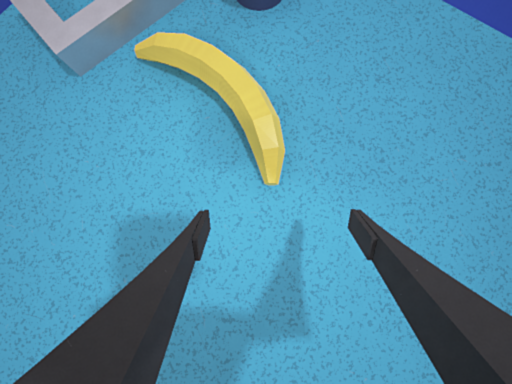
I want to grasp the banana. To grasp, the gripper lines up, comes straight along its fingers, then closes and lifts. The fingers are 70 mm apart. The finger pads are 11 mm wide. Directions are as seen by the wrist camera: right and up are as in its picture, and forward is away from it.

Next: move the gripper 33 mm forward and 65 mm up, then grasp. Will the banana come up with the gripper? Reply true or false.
false
